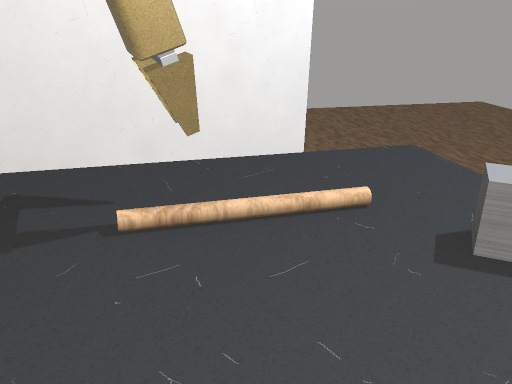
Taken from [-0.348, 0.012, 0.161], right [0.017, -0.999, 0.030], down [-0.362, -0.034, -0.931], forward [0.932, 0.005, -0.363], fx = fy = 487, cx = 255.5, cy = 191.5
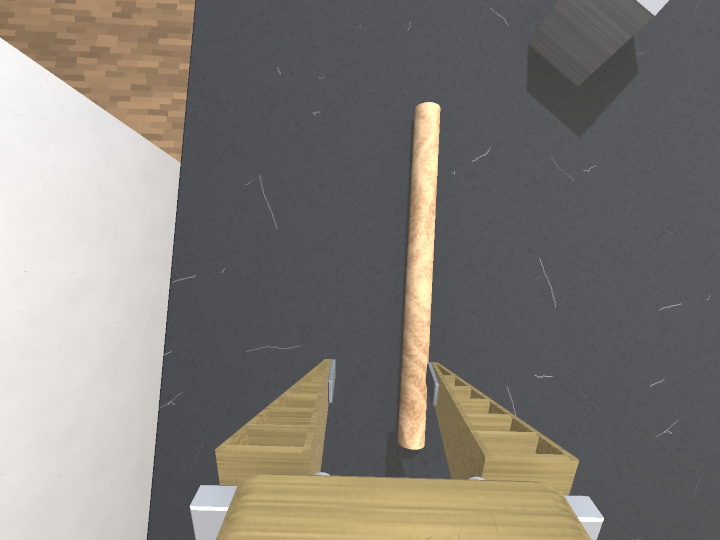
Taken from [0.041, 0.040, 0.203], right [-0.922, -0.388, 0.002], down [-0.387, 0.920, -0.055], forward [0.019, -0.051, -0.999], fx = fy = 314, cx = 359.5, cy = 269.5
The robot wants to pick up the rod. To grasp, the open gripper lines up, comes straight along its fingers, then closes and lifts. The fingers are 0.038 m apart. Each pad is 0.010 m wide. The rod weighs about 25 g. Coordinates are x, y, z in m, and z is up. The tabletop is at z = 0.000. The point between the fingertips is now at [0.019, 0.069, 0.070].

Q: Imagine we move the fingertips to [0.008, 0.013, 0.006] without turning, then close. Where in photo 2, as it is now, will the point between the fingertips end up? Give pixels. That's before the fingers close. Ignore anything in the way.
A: [424, 267]

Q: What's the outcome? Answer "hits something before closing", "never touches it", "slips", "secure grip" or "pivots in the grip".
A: secure grip

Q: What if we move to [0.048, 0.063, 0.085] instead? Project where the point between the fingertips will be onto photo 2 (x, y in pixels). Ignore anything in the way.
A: [318, 334]

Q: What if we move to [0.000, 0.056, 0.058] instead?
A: [429, 353]

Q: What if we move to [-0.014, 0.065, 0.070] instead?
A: [457, 392]

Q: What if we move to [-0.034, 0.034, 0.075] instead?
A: [537, 343]

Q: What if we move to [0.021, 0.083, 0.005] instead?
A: [361, 363]

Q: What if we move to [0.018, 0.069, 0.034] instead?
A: [378, 353]

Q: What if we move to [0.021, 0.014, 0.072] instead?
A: [427, 247]

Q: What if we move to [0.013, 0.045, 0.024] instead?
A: [401, 314]
